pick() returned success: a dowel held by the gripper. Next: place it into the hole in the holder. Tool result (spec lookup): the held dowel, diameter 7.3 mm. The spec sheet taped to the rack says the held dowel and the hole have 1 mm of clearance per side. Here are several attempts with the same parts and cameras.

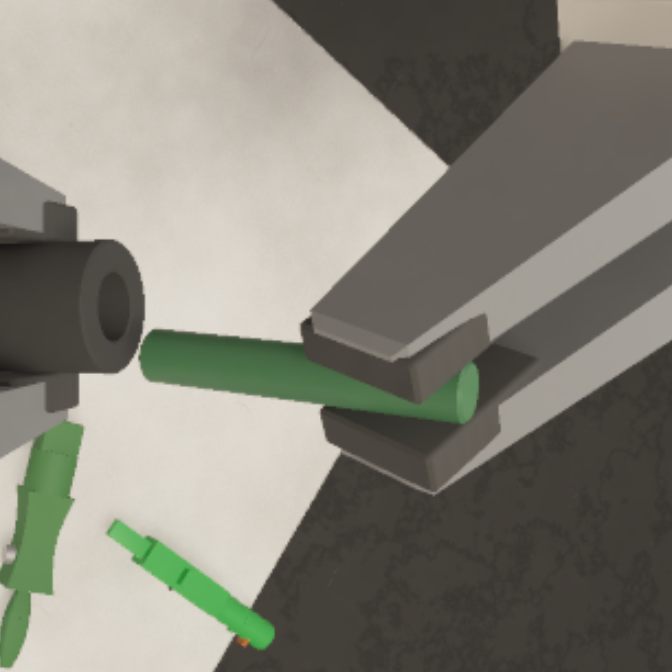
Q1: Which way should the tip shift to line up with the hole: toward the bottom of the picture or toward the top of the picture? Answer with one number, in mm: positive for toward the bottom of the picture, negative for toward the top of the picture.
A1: -6.5

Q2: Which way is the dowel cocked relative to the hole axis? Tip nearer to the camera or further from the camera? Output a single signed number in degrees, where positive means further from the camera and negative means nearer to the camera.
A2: 6

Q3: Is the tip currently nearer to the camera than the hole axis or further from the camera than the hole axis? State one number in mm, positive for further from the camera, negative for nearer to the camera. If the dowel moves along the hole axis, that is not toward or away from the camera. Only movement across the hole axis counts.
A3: 4.1
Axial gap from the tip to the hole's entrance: 3.3 mm

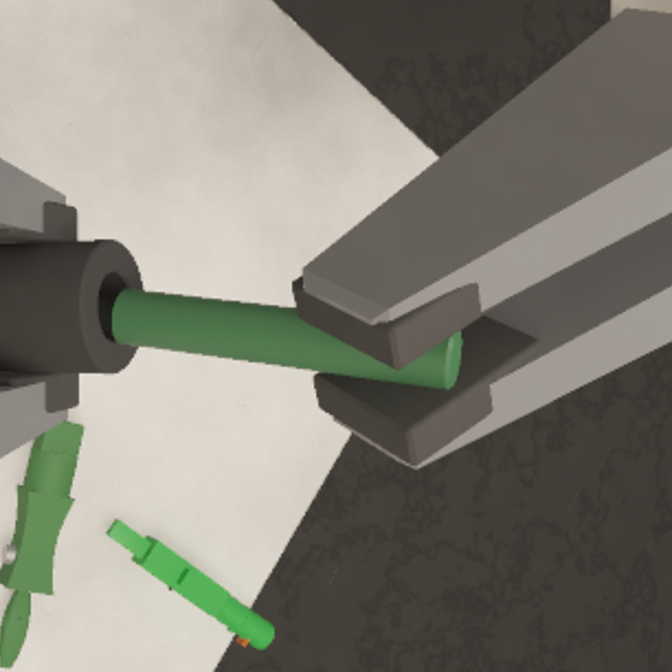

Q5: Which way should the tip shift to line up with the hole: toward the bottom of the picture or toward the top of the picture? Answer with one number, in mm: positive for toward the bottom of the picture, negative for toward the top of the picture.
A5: -1.2

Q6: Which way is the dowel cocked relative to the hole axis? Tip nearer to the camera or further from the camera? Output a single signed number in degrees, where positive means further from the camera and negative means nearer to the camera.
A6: -1

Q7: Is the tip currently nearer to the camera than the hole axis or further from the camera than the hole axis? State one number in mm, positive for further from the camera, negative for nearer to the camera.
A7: -1.5
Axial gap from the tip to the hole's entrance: 1.7 mm

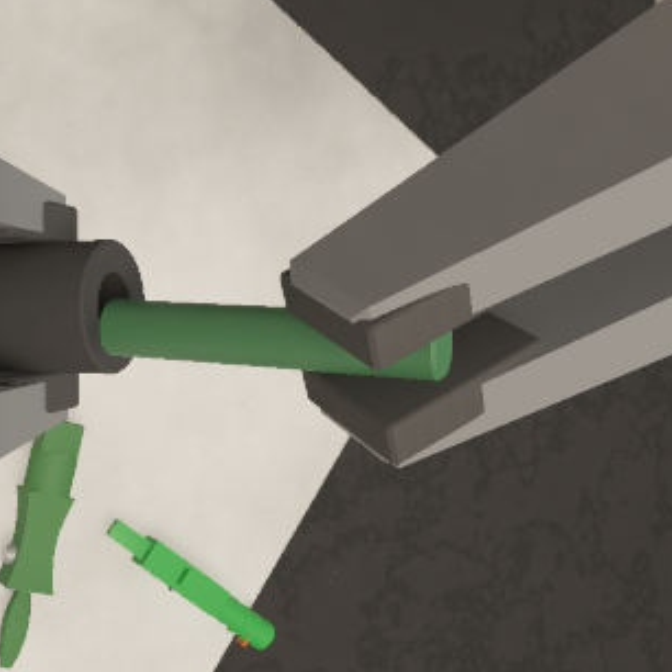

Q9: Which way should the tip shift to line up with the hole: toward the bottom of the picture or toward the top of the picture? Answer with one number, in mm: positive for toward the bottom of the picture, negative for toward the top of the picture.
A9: -2.7

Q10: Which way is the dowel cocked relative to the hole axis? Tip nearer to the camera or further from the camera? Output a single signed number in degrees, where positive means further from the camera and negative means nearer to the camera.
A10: 4

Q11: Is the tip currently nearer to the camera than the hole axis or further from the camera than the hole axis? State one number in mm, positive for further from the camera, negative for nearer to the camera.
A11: -3.9
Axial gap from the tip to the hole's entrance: 1.5 mm

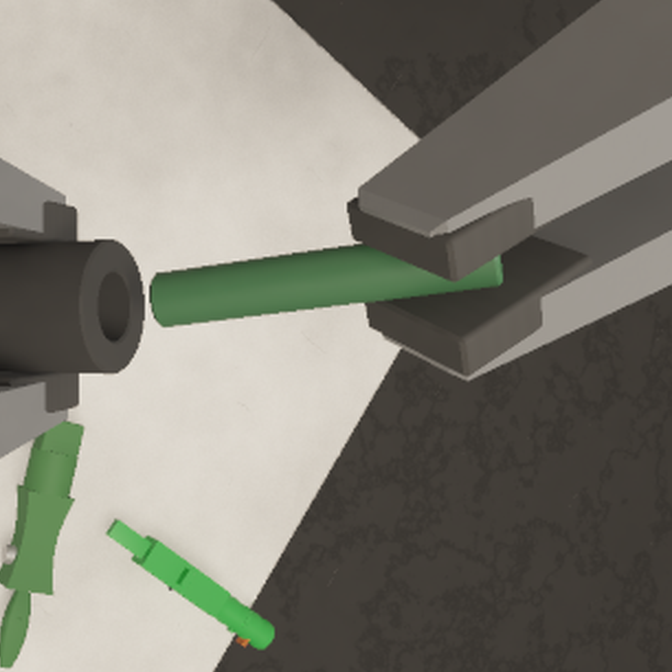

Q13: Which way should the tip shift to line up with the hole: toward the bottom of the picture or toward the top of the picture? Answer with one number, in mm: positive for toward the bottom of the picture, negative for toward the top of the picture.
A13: 0.8

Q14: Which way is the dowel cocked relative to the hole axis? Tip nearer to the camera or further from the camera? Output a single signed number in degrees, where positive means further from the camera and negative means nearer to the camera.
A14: -6

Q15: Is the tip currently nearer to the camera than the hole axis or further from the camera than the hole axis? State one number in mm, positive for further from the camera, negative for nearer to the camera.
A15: 1.1
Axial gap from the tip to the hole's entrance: 5.7 mm

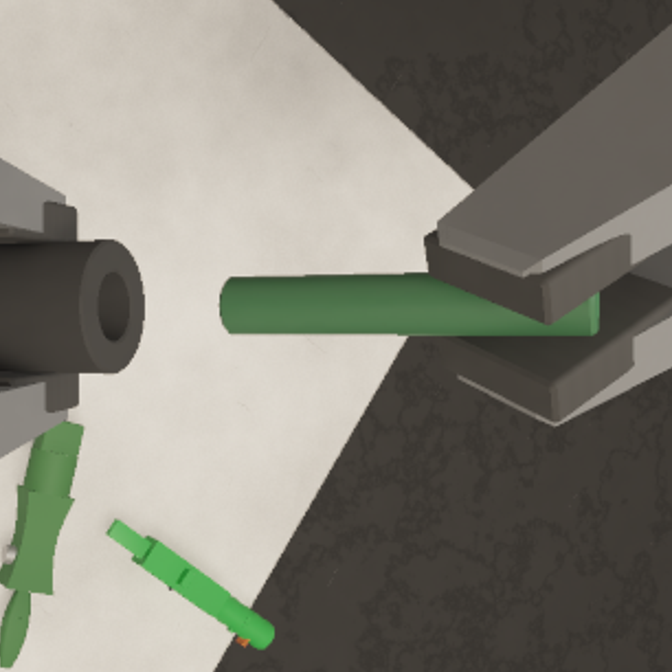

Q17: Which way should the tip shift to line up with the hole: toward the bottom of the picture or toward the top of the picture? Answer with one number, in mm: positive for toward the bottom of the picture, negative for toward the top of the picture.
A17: 0.0

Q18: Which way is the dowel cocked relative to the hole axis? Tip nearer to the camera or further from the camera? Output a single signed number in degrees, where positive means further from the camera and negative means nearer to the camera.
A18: 0

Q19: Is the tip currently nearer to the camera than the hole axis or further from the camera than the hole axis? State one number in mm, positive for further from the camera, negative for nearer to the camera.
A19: 0.0
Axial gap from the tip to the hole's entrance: 16.2 mm

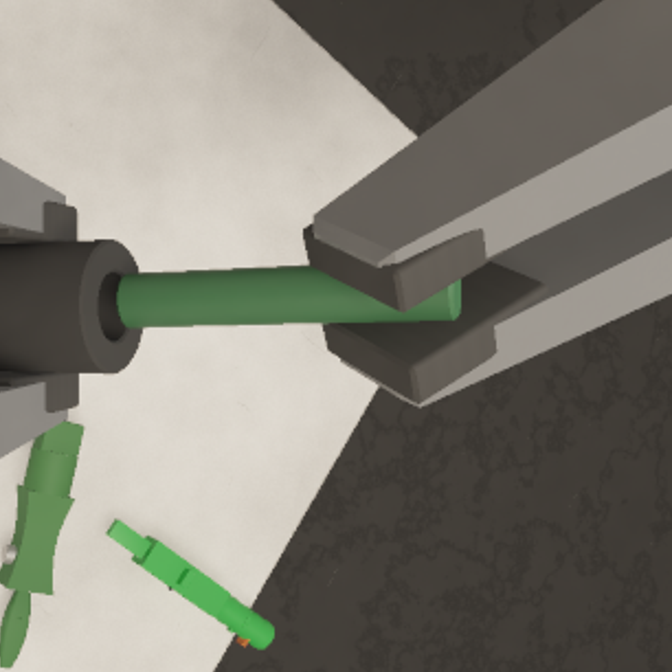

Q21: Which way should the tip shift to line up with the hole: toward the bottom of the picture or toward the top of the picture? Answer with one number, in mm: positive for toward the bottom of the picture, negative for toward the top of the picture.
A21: 0.8

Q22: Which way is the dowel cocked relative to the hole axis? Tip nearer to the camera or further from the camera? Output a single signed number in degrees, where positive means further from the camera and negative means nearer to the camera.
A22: -2

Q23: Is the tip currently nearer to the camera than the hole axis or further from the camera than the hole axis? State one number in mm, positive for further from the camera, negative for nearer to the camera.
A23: 1.4
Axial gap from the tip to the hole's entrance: 0.9 mm

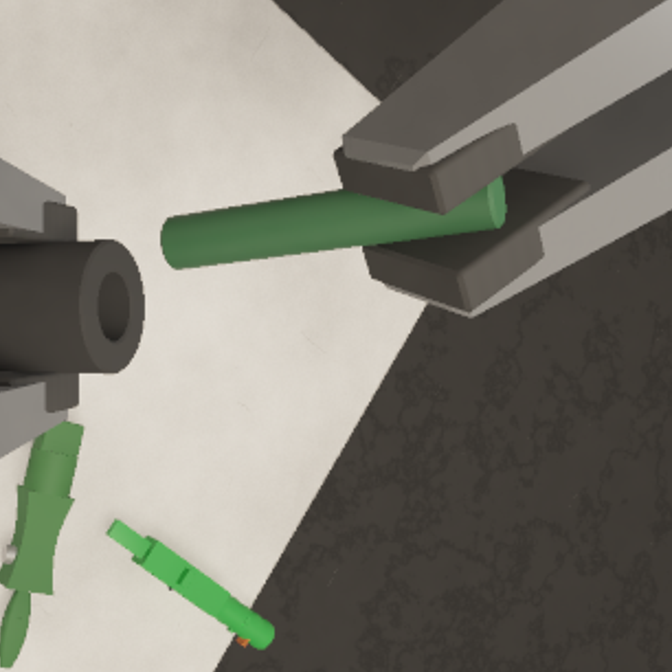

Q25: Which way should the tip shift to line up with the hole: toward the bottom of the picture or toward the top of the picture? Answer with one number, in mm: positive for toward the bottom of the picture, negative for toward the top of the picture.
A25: 8.3

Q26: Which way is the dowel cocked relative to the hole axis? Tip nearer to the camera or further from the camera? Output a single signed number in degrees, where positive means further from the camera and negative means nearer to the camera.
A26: 4

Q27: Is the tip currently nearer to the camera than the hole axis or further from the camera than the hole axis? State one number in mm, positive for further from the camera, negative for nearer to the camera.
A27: 5.4
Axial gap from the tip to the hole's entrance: 5.9 mm

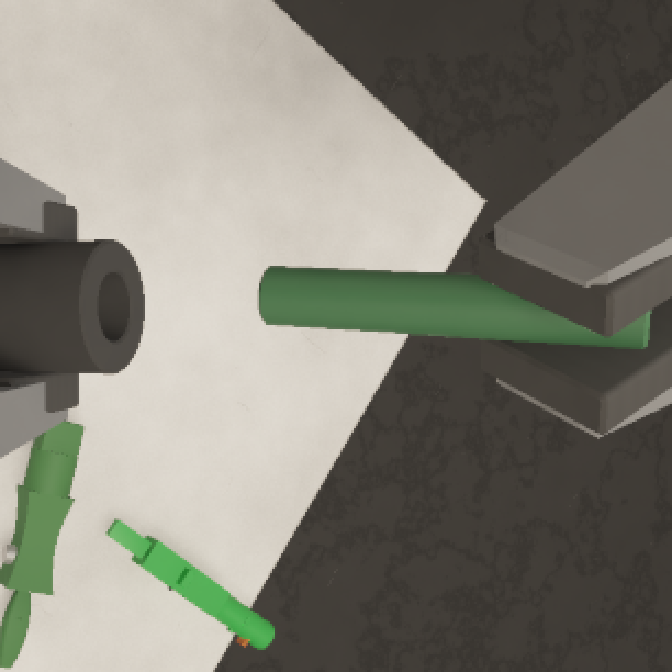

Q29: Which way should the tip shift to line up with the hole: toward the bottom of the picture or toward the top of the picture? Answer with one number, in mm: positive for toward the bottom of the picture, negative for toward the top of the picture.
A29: 1.3

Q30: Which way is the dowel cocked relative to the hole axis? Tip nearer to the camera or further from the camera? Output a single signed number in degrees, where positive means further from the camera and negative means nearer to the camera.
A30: -3

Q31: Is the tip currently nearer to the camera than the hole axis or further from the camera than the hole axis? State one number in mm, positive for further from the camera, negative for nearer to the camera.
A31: -0.7
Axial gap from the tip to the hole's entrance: 21.5 mm
